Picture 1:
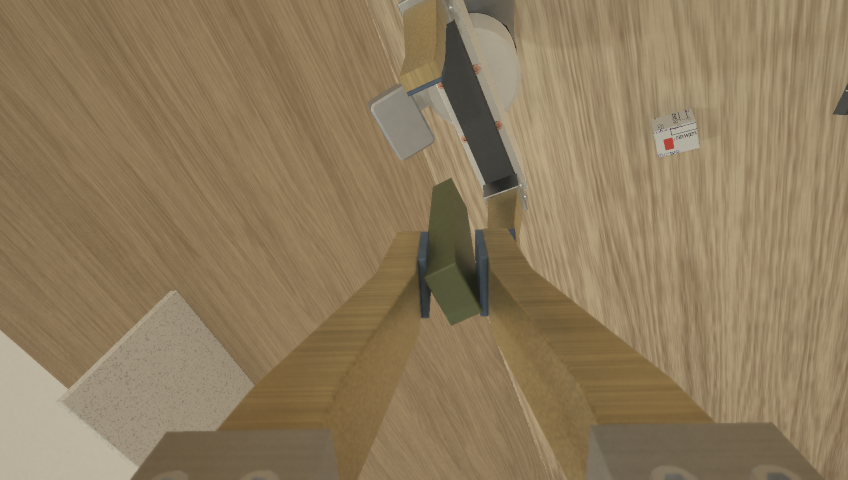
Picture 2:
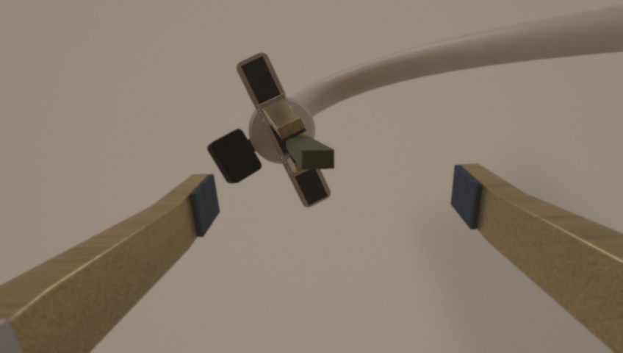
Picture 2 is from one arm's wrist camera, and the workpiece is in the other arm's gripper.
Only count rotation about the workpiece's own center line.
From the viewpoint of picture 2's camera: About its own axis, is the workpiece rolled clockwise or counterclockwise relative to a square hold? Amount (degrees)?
25° clockwise
